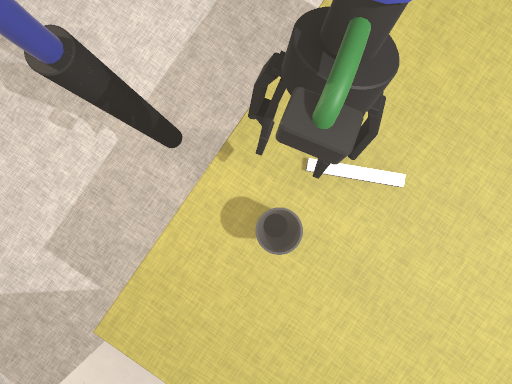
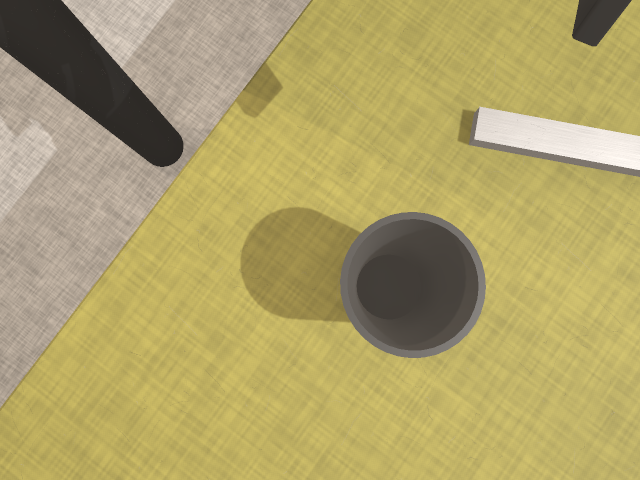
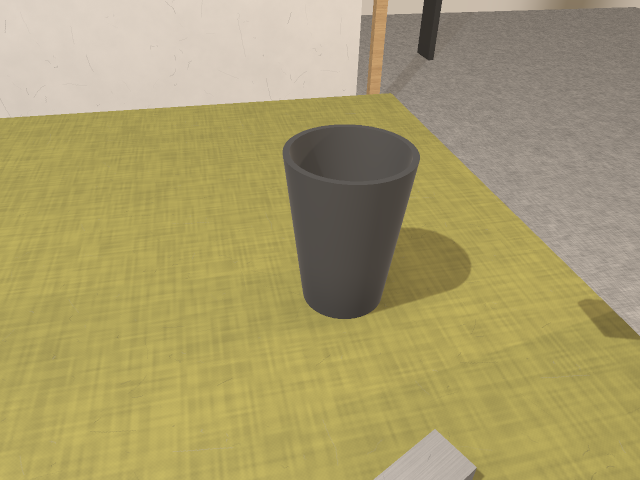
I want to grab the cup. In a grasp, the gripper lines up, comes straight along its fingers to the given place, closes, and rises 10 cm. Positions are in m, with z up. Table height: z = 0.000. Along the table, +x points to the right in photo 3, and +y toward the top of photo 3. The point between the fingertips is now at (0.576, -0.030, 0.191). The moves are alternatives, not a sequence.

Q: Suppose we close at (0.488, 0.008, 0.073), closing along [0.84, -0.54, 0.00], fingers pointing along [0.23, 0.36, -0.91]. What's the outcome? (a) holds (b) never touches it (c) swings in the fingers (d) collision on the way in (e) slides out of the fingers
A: e

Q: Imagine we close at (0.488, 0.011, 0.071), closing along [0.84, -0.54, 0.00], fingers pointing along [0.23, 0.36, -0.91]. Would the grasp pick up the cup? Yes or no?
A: No

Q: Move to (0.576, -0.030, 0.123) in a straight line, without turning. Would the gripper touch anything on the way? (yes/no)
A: no
